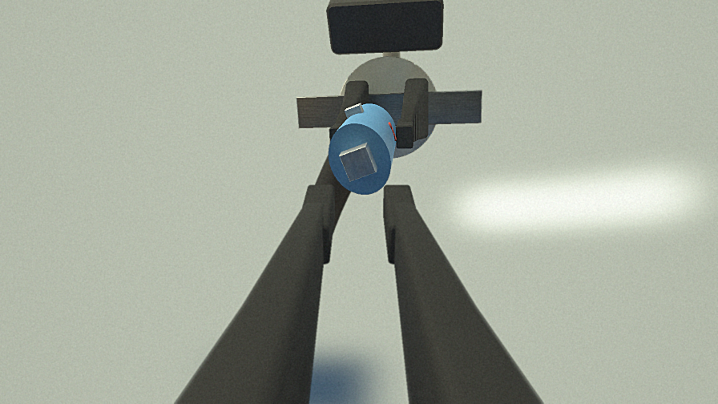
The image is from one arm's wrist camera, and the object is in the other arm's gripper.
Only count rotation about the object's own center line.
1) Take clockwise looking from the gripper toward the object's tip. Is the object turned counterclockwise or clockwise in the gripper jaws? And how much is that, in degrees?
Clockwise, 19°
